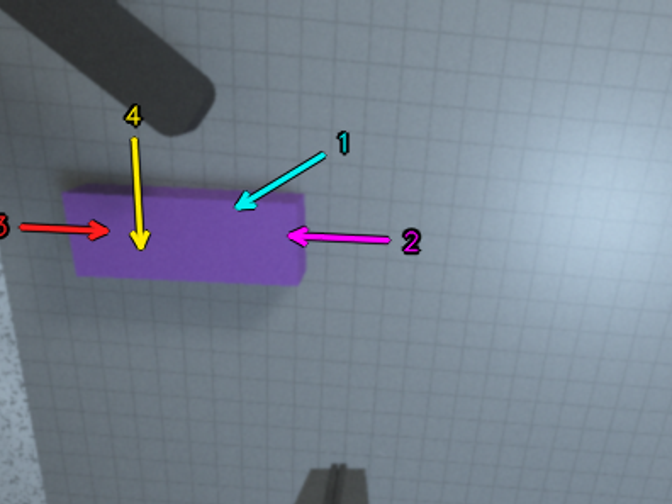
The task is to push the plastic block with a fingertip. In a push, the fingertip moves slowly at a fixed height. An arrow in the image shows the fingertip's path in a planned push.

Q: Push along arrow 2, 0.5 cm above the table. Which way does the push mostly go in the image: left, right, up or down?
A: left

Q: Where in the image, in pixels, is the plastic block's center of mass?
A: [192, 234]

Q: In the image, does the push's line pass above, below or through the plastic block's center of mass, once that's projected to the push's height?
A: Through it

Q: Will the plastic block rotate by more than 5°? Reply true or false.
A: false
